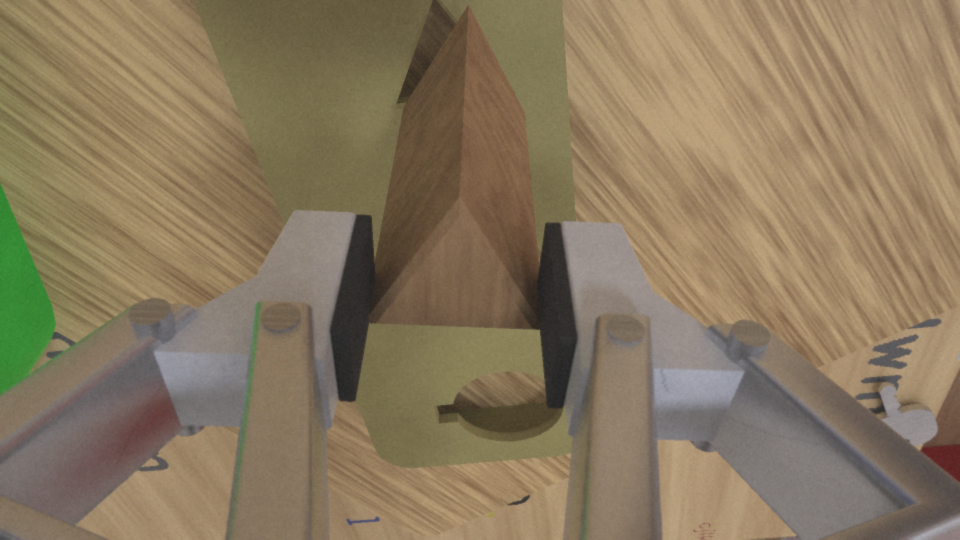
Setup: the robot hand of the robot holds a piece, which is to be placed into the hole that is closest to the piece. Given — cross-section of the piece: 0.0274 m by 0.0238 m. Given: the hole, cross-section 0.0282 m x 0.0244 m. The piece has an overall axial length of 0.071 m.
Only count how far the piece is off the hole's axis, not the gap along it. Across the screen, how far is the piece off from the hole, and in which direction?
4.6 mm to the right

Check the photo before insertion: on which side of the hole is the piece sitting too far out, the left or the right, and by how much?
The right, 4.6 mm

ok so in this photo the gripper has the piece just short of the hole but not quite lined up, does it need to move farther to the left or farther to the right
farther to the left

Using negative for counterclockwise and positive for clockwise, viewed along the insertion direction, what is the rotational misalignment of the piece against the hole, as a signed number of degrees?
+11°

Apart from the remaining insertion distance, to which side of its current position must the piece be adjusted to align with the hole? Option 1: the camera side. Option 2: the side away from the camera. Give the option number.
2

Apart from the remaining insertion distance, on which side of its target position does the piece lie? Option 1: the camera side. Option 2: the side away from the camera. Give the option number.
1
